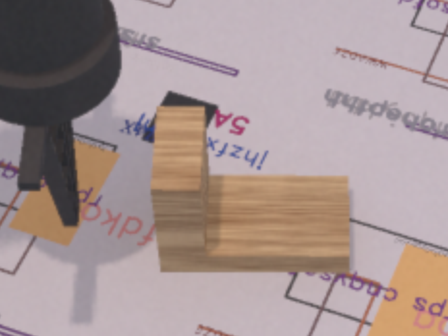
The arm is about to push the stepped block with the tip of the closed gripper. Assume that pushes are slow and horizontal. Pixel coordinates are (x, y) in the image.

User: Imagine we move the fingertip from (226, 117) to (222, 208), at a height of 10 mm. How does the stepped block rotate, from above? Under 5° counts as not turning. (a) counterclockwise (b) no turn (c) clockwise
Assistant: b

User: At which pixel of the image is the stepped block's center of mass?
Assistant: (220, 203)
